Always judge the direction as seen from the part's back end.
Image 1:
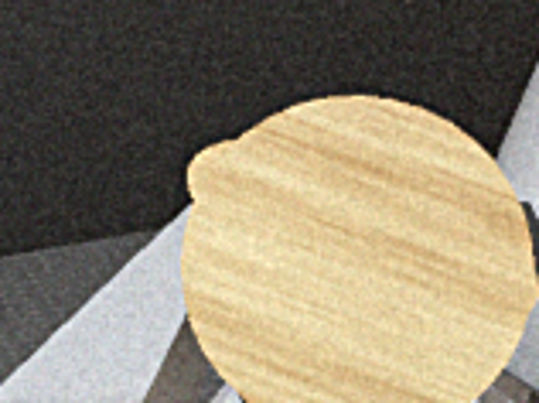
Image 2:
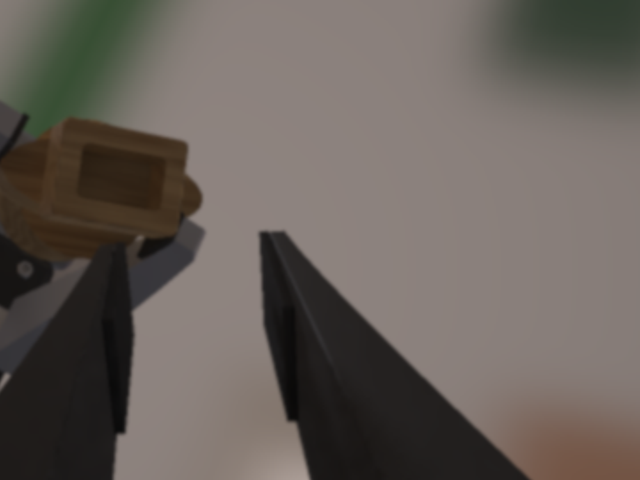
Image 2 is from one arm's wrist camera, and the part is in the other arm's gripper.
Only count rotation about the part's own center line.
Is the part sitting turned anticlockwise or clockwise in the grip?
Clockwise

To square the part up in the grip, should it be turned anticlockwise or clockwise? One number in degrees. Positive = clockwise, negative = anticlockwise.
-21

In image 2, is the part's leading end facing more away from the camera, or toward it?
Toward

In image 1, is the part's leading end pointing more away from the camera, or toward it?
Away
